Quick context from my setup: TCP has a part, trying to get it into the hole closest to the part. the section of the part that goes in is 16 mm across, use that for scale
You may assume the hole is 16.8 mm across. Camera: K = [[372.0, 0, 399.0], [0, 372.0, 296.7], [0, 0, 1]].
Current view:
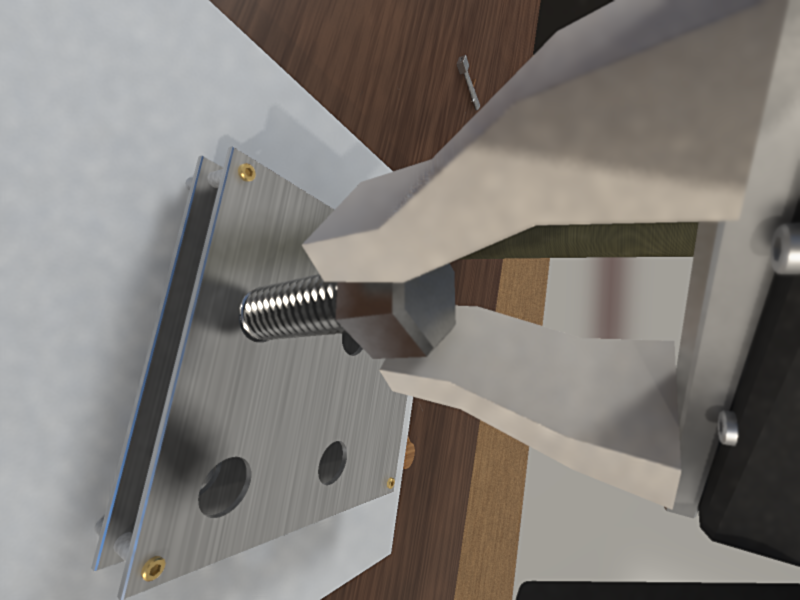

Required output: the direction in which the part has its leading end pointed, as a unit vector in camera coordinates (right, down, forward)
[-0.83, 0.12, 0.54]
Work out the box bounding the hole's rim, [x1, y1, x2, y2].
[239, 289, 284, 342]
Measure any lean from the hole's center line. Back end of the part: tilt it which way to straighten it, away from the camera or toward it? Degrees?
Away from the camera, 2°
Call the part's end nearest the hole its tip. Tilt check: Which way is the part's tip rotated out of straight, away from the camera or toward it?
The tip is rotated 2° away from the camera.
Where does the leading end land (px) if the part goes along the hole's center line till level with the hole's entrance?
(247, 312)
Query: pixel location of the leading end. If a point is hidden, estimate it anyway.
(262, 313)
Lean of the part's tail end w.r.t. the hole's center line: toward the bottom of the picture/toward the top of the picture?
Up
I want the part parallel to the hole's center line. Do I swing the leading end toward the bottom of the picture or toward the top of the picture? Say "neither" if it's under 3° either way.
Up
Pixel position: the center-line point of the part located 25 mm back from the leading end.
(323, 304)
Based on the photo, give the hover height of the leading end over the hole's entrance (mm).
7.2
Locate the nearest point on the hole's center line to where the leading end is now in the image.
(278, 317)
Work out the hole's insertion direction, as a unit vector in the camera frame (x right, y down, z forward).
[-0.84, -0.04, 0.54]
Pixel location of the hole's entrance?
(262, 316)
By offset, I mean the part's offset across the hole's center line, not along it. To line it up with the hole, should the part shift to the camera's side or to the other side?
the other side
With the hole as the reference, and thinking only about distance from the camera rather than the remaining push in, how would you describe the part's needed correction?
Further from the camera
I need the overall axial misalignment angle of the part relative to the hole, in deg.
9
